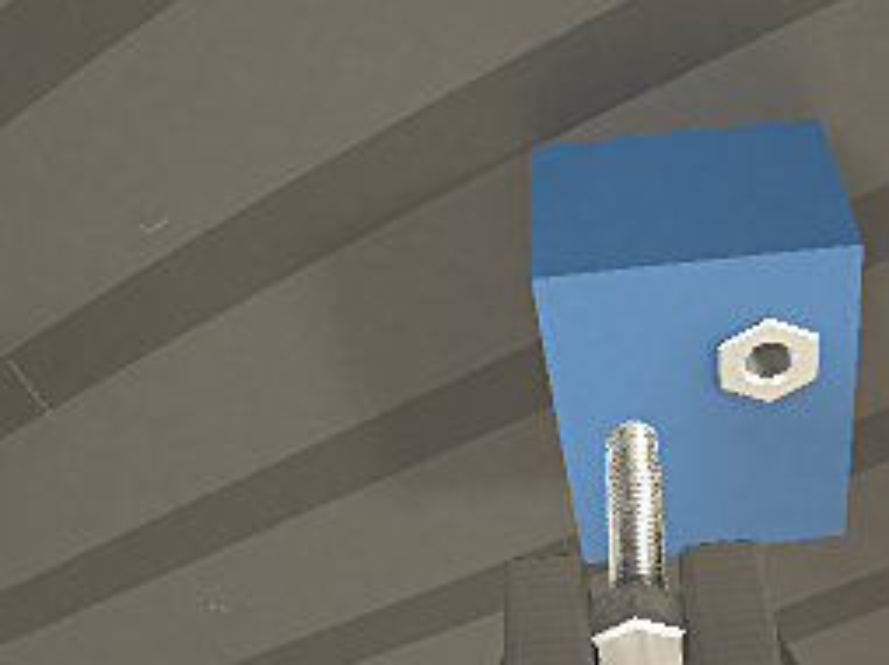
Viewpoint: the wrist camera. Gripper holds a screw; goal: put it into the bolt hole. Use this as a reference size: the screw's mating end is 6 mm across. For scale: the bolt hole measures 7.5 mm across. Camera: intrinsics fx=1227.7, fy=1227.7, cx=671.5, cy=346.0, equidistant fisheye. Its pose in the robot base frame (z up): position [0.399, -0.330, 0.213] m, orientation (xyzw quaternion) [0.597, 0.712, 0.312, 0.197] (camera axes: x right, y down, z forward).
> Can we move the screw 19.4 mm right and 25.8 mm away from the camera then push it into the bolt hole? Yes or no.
No. Tilt the screw's tail end 2.0 deg right and 3.1 deg away from the camera, pivoting on its tip. Then make that move, and push it straight in.
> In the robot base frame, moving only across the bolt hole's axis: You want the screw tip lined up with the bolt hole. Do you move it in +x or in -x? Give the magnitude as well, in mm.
+x, 17.7 mm
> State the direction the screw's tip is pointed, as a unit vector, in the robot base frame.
[0.04, 0.05, -1.00]
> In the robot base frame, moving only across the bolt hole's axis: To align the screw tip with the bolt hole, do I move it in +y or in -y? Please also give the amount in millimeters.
+y, 27.0 mm
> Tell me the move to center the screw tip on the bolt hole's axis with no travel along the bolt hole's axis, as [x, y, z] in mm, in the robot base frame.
[17.7, 27.0, 0.0]
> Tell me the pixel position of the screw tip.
(632, 438)
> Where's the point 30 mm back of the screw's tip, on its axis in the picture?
(640, 648)
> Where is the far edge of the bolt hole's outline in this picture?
(771, 381)
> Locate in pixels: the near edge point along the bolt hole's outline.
(767, 346)
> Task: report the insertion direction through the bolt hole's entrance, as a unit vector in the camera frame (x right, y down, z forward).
[-0.09, -0.68, 0.73]
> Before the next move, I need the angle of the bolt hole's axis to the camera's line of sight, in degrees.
44.9 deg
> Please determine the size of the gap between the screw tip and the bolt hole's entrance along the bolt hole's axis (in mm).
34.4 mm
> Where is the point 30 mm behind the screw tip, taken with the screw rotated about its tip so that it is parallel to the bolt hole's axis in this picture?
(653, 655)
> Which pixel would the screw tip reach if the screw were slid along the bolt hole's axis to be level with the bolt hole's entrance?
(614, 253)
